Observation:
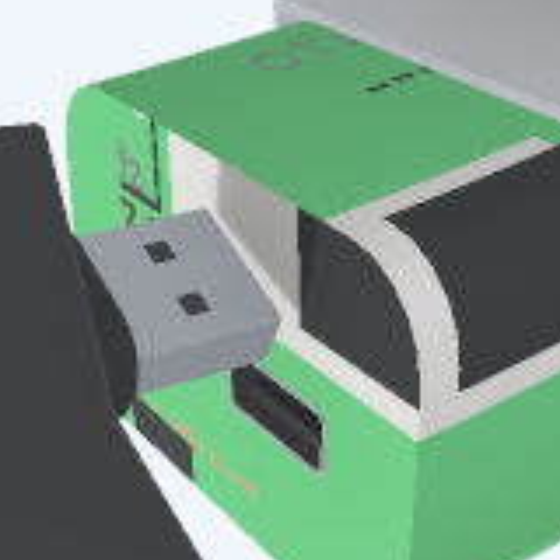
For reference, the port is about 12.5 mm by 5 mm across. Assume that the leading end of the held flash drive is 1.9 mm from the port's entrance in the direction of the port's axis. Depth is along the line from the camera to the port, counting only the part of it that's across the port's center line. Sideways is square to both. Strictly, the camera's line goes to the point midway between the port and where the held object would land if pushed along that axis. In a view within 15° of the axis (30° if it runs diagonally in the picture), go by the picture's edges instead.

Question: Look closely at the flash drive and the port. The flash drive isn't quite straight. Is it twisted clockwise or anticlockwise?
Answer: clockwise

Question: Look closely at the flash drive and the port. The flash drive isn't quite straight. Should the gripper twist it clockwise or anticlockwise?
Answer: anticlockwise

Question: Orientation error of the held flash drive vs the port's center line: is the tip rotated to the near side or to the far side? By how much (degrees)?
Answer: Far side, 3°

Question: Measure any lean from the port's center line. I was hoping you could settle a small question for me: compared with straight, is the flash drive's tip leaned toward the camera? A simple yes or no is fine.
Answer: No

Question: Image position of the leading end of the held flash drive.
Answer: (237, 281)

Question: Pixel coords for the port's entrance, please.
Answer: (274, 409)

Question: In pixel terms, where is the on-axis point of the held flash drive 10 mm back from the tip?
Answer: (115, 312)

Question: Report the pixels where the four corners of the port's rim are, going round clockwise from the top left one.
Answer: (231, 347), (322, 417), (320, 474), (232, 401)

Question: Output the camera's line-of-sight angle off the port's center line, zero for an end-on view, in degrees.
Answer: 63°

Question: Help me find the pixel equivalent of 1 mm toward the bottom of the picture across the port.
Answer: 13.0

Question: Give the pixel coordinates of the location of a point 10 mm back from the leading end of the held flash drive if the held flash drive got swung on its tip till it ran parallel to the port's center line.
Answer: (116, 324)

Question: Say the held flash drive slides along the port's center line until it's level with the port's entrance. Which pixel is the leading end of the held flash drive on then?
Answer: (258, 273)

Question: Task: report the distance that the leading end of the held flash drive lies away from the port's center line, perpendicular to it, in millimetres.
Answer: 11 mm
